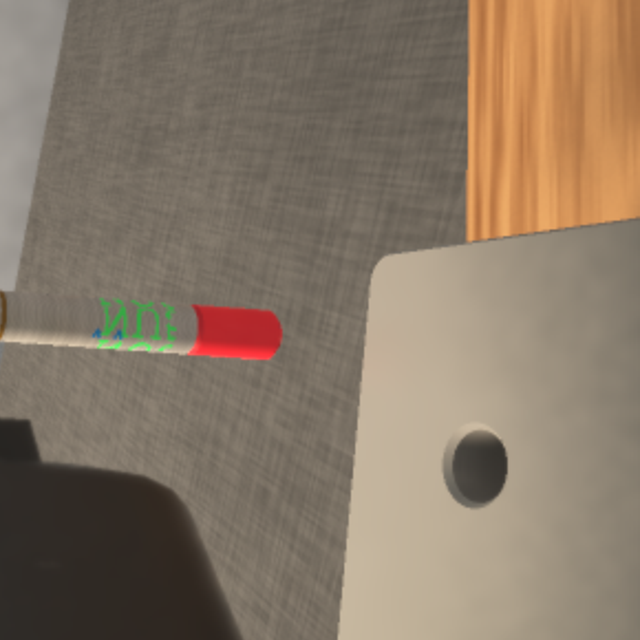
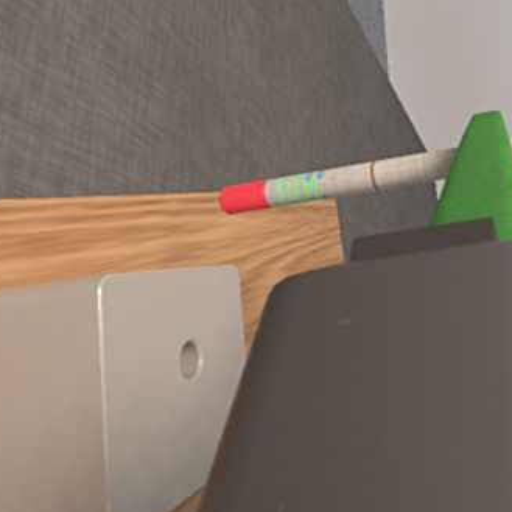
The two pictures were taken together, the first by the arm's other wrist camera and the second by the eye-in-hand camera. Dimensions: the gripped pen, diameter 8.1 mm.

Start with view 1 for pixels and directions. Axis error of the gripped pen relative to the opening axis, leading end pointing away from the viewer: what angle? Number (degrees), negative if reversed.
0

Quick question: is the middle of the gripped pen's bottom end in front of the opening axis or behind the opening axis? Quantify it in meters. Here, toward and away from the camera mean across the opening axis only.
Behind, 0.041 m

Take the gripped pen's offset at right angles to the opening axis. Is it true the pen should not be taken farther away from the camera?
Yes

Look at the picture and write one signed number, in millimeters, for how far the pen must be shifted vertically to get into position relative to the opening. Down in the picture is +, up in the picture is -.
+14 mm

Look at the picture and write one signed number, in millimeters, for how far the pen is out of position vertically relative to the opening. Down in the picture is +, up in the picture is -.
-14 mm
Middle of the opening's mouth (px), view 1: [473, 465]
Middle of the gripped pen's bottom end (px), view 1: [271, 335]
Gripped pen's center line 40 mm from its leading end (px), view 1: [31, 318]
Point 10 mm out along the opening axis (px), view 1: [395, 454]
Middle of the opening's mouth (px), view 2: [191, 360]
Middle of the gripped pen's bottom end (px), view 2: [225, 201]
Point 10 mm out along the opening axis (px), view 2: [230, 354]
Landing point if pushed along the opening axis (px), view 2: [213, 203]
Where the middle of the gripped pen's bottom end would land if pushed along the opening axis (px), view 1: [293, 338]

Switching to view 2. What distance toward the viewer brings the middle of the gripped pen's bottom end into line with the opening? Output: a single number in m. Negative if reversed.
0.017

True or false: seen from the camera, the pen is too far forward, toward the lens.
False
